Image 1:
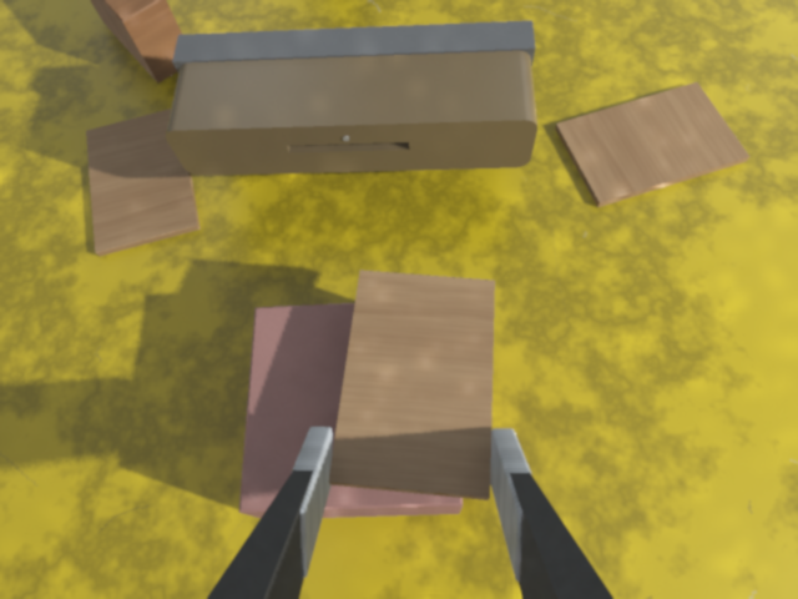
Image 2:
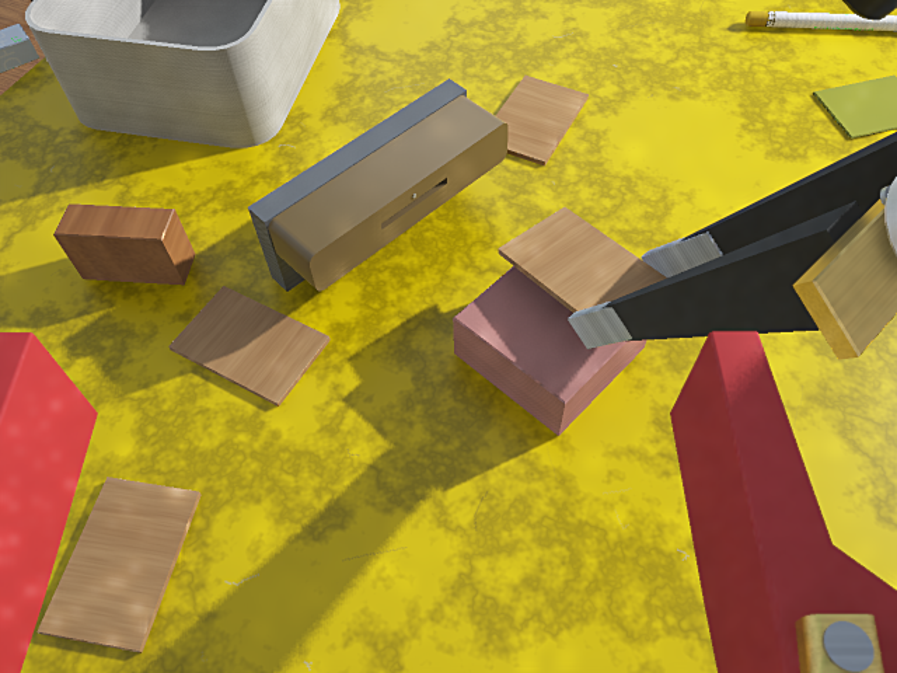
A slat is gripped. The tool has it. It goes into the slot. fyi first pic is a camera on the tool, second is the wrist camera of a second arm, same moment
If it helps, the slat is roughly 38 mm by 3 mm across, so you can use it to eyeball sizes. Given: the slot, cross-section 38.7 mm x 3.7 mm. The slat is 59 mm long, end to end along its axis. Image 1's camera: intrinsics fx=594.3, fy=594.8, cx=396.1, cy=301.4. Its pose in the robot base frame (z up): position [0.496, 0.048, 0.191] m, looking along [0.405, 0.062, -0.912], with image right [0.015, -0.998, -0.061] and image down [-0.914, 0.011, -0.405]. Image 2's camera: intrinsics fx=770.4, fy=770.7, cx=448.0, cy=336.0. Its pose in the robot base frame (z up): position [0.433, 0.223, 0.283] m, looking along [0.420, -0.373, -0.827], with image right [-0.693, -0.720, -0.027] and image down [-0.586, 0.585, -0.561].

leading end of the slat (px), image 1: (426, 277)
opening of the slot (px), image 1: (348, 147)
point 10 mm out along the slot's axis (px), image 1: (346, 173)
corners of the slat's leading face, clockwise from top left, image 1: (360, 269), (494, 279), (493, 285), (360, 275)
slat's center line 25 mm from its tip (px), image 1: (419, 358)
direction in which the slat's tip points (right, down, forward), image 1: [0.10, -0.87, 0.48]
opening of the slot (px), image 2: (414, 203)
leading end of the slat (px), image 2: (531, 229)
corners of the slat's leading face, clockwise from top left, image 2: (497, 248), (564, 206), (564, 211), (497, 253)
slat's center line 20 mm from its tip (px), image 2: (565, 254)
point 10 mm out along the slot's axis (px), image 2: (430, 215)
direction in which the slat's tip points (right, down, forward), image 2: [-0.63, -0.58, 0.52]
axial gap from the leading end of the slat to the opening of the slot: 46 mm
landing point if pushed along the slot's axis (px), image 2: (455, 175)
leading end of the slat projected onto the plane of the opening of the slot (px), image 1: (426, 146)
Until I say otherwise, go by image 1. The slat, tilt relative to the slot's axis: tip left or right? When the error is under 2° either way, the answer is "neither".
right
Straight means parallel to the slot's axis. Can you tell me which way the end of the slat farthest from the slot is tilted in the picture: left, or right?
Left
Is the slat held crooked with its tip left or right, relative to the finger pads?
right
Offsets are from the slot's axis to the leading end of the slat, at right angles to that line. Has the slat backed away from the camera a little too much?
No
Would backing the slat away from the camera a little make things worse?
No
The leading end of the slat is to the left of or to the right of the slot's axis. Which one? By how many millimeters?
25 mm right
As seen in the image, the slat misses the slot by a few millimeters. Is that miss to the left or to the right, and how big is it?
To the right, 25 mm
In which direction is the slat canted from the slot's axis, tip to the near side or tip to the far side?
far side
